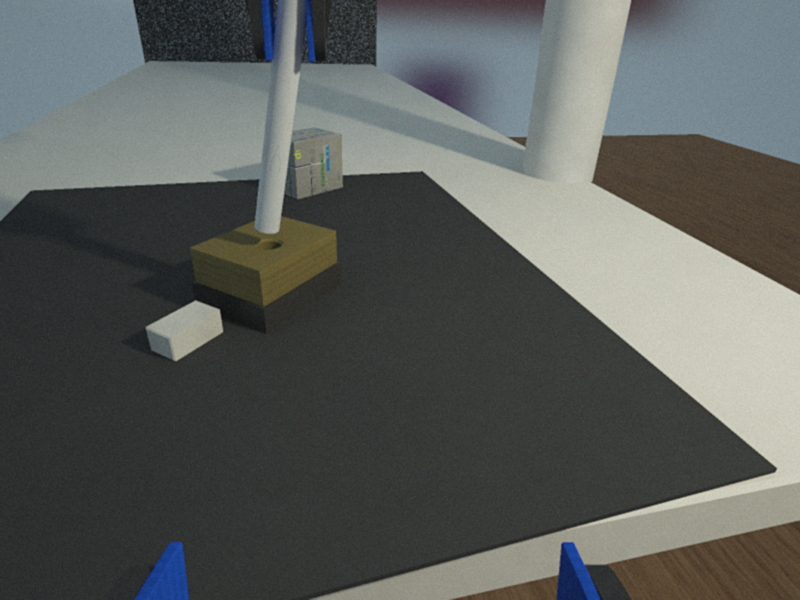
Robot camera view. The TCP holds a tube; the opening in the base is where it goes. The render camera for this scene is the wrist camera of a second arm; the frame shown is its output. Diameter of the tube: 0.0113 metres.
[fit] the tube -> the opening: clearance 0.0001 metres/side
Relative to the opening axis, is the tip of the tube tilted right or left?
left
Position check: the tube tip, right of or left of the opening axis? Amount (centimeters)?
left, 0.02 cm
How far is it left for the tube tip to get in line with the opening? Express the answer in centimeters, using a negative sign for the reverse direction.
-0.02
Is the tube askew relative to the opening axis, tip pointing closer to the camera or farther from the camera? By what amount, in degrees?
farther, 5 degrees
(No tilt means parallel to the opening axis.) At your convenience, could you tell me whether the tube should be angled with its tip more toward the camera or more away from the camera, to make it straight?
Toward
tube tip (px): (266,227)
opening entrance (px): (268,243)
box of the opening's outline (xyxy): [256, 239, 280, 248]
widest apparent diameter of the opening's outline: 24 px
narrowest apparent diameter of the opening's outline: 9 px
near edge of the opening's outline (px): (269,248)
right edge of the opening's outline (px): (280,243)
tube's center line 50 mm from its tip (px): (279,123)
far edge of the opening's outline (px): (268,239)
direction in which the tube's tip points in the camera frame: [-0.24, 0.82, 0.52]
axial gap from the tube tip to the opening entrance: 0.90 cm
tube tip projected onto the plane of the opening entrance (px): (268,245)
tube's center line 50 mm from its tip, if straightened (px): (255,118)
